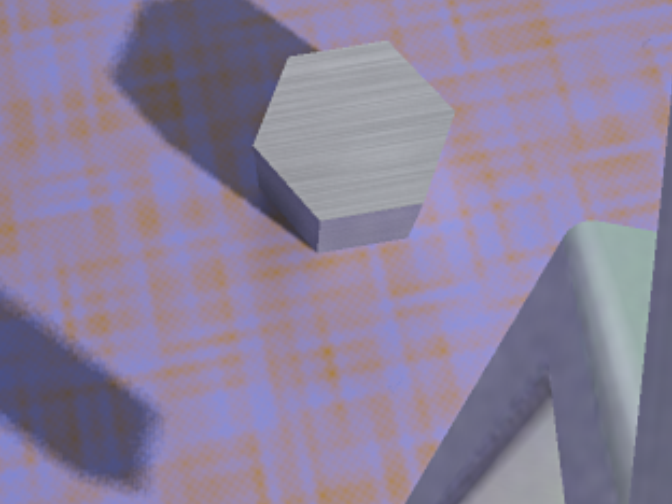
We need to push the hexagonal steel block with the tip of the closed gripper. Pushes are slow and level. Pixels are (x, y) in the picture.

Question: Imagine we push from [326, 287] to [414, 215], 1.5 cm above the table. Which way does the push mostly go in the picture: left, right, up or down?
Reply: right

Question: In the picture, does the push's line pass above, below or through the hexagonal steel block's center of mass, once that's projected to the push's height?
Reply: Below it

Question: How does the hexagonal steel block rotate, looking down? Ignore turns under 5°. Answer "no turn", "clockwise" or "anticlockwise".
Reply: anticlockwise
